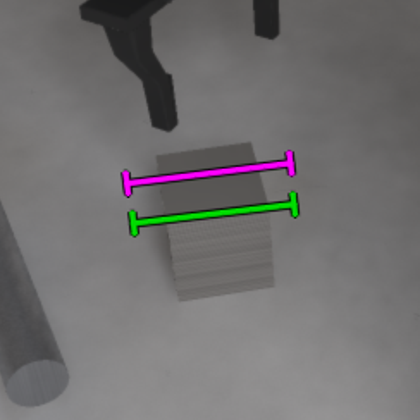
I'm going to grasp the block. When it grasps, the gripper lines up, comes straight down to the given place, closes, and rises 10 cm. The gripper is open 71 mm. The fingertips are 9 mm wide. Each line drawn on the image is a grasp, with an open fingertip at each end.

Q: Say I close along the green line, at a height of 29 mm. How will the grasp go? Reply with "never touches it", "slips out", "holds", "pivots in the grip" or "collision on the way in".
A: holds
